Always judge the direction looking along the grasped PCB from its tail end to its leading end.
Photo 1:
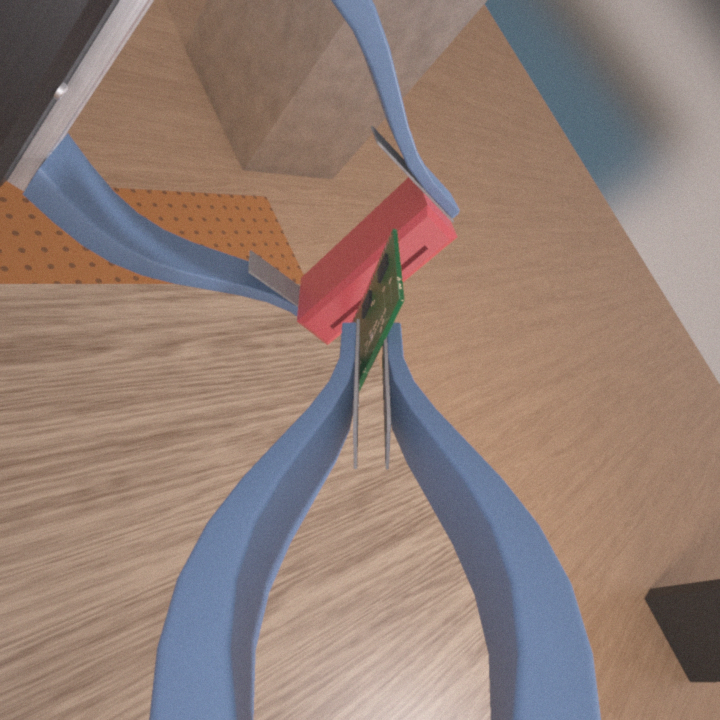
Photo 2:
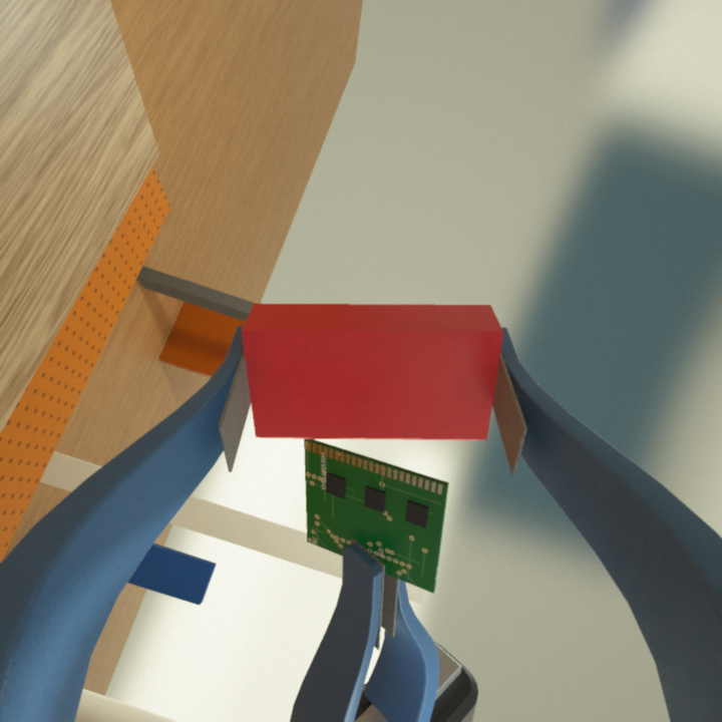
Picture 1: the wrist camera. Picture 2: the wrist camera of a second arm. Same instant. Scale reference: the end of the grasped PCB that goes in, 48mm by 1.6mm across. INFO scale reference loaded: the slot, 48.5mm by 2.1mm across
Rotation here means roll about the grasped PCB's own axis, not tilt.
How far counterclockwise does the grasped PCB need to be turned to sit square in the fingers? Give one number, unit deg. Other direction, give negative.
+21

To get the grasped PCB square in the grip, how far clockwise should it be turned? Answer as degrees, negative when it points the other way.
-21
